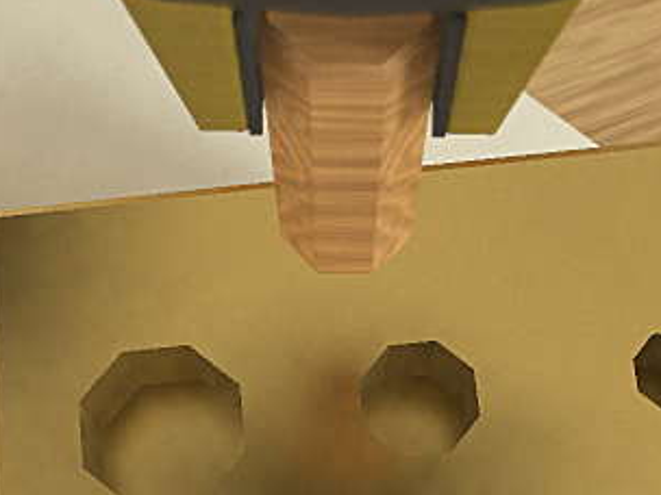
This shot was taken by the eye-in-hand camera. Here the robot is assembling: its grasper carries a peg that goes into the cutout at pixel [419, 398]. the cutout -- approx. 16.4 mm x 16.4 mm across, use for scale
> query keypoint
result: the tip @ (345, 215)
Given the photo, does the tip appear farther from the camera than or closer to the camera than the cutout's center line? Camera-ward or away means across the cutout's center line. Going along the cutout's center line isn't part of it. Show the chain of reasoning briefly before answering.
Tip at (345, 215), cutout at (419, 398)
Gap along the axis ≈ 37.6 mm
Pushed straight in, it lands at (344, 314)
Its miss has a component of 75.2 px farther from the camera
Scale that way ≈ 6.76 px/mm
Offset = 75.2 / 6.76 = 11.1 mm
Answer: farther

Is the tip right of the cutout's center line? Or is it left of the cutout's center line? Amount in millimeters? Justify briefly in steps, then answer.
Tip at (345, 215), cutout at (419, 398)
Gap along the axis ≈ 37.6 mm
Pushed straight in, it lands at (344, 314)
Its miss has a component of 84.5 px left
Scale that way ≈ 7.03 px/mm
Offset = 84.5 / 7.03 = 12.0 mm
Answer: 12.0 mm left

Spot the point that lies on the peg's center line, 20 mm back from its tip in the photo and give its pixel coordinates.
(347, 139)

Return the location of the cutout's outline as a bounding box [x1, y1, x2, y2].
[359, 341, 479, 456]
